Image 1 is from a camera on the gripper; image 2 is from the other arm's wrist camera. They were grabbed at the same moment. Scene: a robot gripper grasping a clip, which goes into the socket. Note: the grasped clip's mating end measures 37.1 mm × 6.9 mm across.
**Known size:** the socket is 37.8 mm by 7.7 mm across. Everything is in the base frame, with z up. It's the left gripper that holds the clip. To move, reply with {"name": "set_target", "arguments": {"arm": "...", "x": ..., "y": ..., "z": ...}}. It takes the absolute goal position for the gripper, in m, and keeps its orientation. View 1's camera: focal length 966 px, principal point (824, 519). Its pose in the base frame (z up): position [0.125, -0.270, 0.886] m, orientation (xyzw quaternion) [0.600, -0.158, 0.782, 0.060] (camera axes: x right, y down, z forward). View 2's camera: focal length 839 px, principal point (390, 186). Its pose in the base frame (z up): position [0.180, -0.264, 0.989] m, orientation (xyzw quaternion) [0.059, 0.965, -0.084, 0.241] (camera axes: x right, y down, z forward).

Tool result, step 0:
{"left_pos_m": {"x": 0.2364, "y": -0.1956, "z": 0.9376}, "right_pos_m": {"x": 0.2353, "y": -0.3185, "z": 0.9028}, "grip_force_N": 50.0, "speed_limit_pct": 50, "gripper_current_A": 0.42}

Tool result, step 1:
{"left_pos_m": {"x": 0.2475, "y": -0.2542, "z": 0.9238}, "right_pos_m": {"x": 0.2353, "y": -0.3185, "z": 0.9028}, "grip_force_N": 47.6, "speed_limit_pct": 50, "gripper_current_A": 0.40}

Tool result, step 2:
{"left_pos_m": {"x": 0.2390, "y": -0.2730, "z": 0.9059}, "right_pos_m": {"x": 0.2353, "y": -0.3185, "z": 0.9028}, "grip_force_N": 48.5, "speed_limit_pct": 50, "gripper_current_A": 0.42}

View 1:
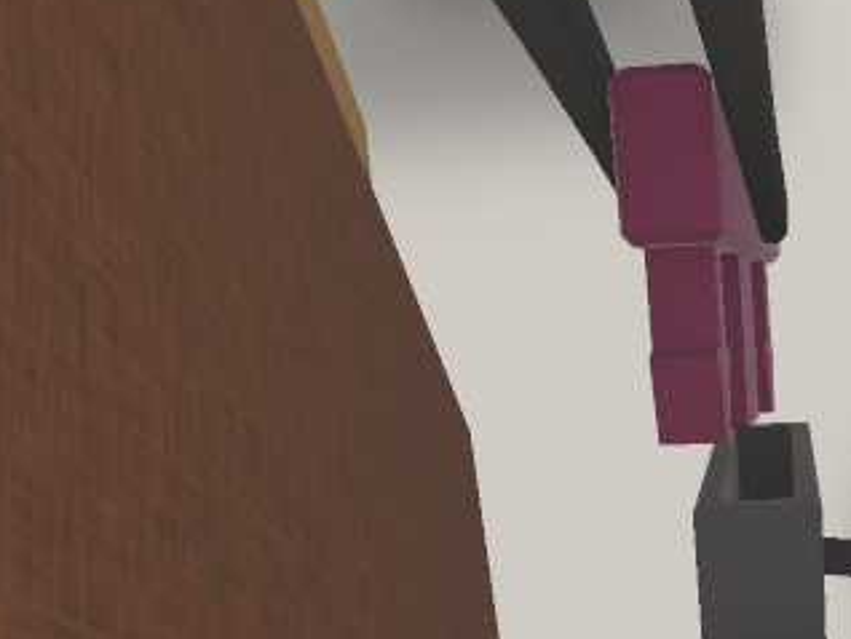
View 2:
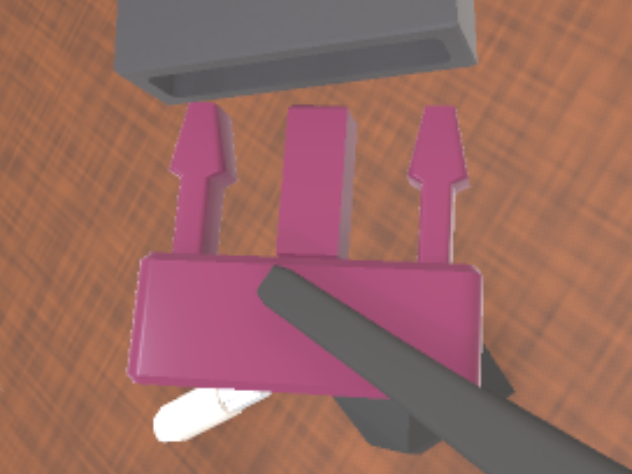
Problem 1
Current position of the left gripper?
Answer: {"x": 0.2390, "y": -0.2730, "z": 0.9059}
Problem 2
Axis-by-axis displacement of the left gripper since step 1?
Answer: {"x": -0.0085, "y": -0.0188, "z": -0.0179}
